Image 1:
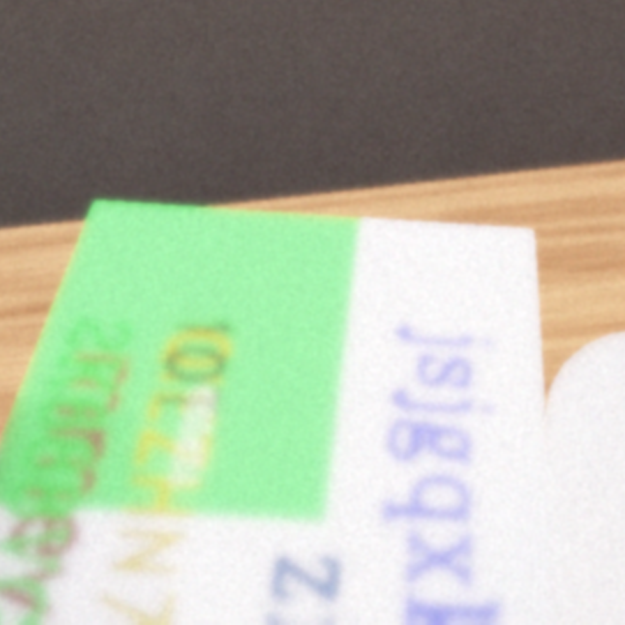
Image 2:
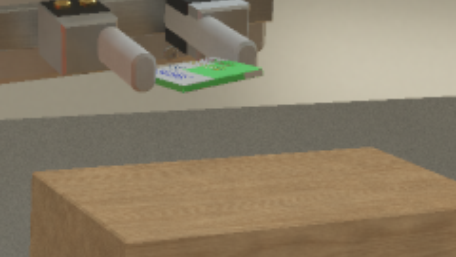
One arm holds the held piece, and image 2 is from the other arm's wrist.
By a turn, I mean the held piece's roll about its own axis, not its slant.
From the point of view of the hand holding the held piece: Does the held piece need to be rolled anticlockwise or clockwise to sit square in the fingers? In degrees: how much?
5° anticlockwise
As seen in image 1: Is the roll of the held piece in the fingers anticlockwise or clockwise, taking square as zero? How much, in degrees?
5° clockwise
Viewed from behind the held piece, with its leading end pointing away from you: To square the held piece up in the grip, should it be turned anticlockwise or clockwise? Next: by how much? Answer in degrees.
5° anticlockwise
